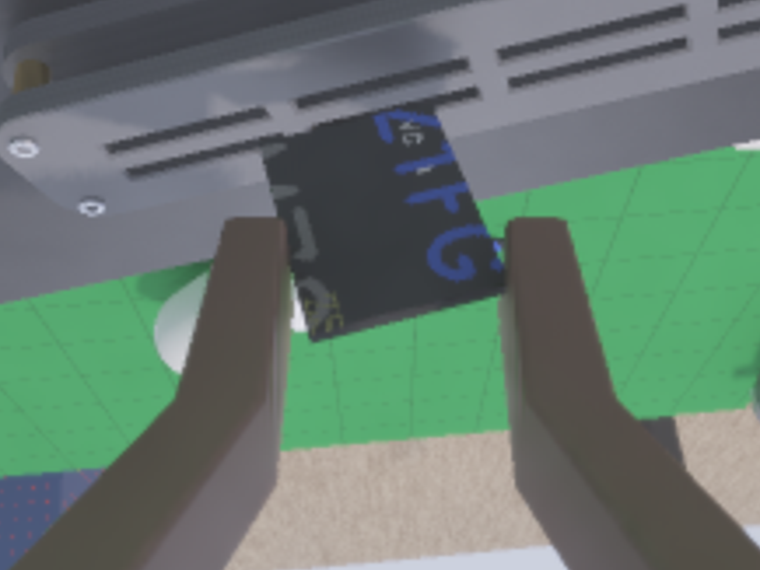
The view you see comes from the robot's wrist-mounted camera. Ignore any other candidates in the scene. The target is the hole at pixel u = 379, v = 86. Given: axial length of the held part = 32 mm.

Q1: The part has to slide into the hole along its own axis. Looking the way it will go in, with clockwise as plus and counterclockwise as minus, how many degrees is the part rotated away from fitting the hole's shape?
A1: +16°
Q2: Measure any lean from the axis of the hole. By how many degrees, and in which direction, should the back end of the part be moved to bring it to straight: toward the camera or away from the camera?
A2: 12°, away from the camera
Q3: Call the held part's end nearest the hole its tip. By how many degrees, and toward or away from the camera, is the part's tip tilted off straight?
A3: 12 degrees, away from the camera.
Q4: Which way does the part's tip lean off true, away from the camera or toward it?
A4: Away
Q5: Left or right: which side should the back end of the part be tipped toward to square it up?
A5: Left
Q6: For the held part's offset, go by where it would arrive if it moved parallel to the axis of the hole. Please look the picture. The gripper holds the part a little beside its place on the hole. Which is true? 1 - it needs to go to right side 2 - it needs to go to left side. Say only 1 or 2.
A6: 1
